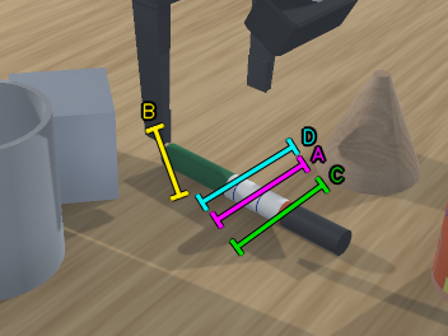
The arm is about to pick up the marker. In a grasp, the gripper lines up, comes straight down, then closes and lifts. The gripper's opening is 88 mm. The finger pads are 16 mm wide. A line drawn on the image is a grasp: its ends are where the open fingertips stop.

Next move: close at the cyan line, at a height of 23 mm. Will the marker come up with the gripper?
No.
